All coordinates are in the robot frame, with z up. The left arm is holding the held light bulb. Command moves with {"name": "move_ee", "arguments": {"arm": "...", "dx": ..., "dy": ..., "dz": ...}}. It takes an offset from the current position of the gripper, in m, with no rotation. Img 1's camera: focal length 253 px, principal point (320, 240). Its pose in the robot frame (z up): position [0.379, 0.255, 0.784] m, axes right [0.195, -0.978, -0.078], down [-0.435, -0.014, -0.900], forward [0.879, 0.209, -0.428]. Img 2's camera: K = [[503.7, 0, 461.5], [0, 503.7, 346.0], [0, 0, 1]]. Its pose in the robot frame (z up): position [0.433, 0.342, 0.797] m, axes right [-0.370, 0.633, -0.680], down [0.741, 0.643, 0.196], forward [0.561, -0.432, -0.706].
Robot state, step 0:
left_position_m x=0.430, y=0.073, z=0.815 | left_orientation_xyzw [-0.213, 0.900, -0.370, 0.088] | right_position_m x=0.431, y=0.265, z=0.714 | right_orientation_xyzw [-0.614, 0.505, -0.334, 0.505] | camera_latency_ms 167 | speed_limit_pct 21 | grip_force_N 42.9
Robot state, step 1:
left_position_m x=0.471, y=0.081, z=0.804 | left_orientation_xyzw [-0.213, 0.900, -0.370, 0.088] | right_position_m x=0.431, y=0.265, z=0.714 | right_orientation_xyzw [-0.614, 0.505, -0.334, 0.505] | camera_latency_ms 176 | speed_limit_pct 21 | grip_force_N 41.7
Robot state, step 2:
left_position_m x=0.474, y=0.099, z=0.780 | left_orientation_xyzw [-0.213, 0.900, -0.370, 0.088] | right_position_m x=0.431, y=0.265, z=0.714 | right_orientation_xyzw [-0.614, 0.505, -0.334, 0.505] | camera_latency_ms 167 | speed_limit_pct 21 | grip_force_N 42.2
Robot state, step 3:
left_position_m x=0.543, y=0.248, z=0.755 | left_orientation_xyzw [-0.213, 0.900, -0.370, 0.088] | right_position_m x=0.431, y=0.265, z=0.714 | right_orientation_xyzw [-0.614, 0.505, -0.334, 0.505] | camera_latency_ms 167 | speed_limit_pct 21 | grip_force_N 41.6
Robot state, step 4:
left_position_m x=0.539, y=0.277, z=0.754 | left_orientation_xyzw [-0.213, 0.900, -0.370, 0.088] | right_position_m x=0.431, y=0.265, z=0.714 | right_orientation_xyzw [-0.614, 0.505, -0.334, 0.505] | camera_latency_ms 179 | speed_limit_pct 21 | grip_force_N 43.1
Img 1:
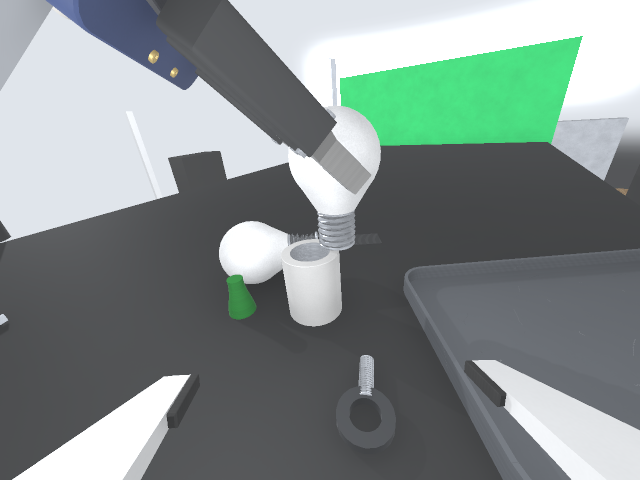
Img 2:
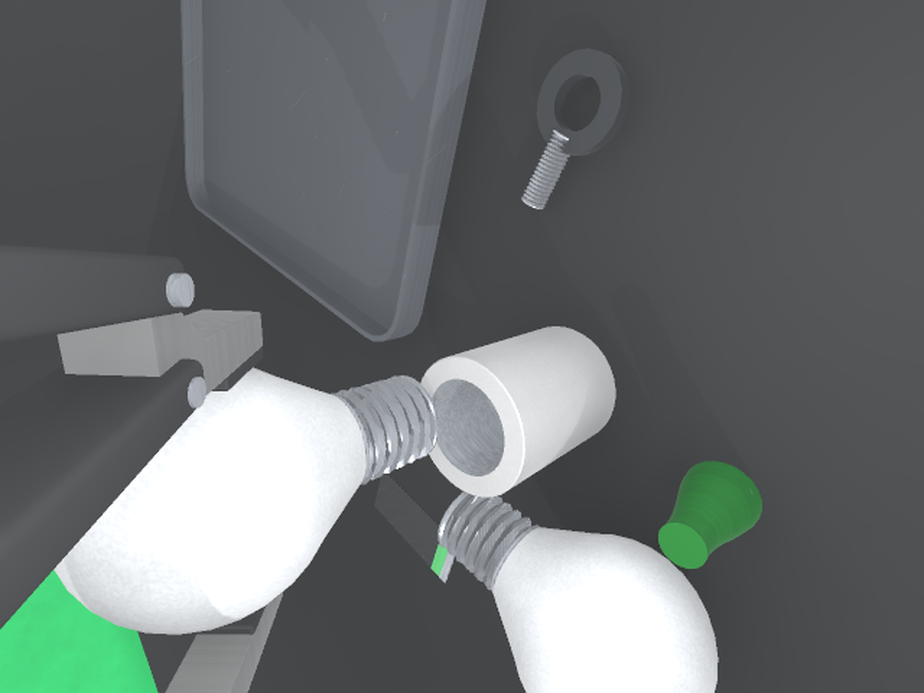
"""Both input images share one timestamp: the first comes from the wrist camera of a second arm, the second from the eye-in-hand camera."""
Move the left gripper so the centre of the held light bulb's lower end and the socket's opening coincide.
{"name": "move_ee", "arguments": {"arm": "left", "dx": -0.013, "dy": 0.017, "dz": -0.001}}
